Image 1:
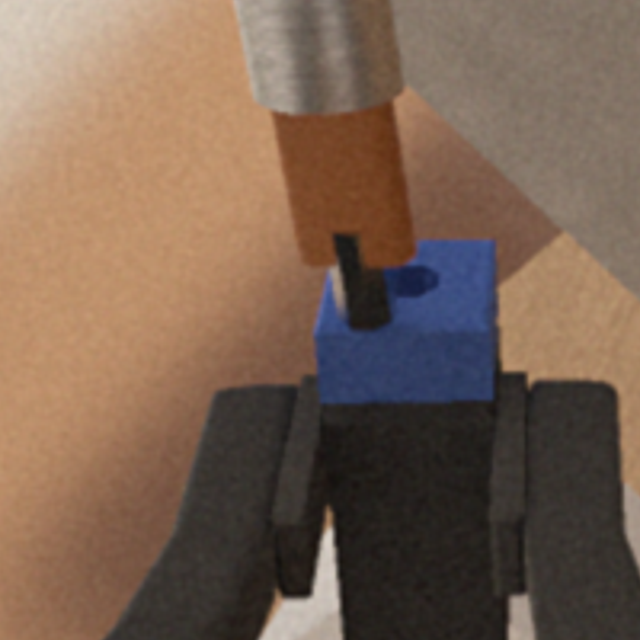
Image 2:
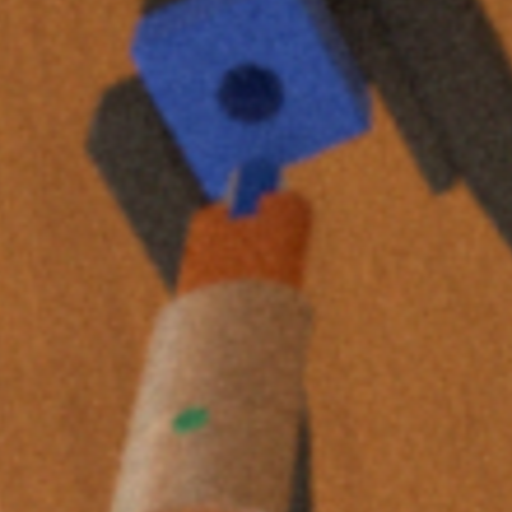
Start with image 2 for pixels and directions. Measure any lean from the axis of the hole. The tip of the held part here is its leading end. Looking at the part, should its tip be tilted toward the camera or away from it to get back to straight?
away
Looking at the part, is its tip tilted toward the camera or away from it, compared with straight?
toward
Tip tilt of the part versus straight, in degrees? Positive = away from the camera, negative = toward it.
-5°
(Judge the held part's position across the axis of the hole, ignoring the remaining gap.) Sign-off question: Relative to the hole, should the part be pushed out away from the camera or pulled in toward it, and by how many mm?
In toward the camera, 6.5 mm
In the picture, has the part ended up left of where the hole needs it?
No
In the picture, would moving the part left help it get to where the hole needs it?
Yes
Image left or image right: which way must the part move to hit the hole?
Image left
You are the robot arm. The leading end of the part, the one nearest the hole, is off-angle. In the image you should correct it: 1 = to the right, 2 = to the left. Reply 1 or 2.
2
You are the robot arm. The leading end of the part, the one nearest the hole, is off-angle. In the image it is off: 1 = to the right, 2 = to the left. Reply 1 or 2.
1
